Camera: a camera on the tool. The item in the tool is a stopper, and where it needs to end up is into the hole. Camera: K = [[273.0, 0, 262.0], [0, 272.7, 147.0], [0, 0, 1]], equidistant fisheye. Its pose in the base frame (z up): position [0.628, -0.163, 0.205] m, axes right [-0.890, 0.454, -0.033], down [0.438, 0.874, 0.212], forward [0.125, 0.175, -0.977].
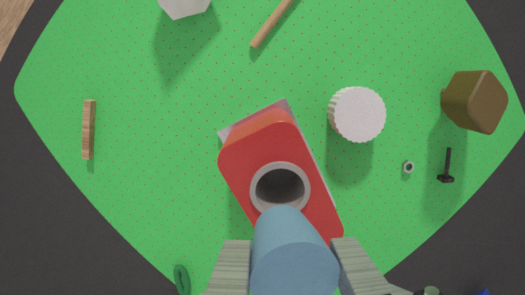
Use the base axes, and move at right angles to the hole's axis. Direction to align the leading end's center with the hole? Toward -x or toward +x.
-x

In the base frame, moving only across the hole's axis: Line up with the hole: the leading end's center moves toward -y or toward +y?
-y

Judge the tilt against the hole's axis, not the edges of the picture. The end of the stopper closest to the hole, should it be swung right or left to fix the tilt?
It should be swung right.

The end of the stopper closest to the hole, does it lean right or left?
It leans left.

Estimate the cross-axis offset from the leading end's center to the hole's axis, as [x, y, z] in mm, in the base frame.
[-2.6, -1.5, 0.1]

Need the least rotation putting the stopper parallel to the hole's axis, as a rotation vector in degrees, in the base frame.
[-7, 6, -1]

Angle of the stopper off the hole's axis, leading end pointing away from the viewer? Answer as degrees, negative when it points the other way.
8.3

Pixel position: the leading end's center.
(281, 229)

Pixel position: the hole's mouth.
(280, 191)

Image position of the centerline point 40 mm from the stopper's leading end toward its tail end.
(295, 278)

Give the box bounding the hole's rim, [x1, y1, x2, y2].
[255, 168, 304, 213]

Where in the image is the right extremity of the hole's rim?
(304, 188)

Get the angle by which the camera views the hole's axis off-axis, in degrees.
25.8 deg

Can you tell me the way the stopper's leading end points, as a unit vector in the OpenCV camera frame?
[-0.05, -0.13, 0.99]

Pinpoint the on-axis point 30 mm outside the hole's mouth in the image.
(284, 218)

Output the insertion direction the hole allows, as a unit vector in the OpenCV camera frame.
[0.00, -0.28, 0.96]

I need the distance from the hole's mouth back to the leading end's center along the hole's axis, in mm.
36.0 mm

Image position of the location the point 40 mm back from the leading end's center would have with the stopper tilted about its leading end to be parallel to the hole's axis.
(288, 292)

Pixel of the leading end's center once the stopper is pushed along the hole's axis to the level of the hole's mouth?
(277, 195)
